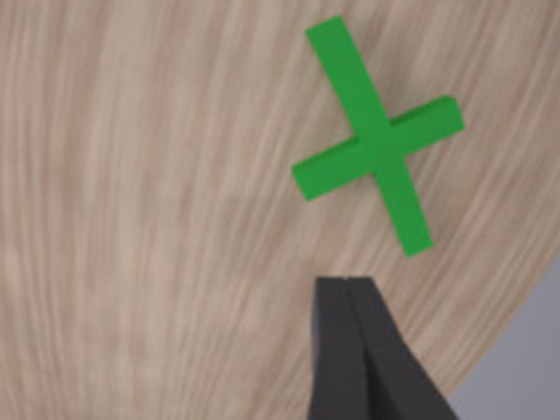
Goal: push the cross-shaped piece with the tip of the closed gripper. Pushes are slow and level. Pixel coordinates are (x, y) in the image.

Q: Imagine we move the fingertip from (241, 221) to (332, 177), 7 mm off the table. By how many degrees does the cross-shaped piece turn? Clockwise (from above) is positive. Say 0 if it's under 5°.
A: 0
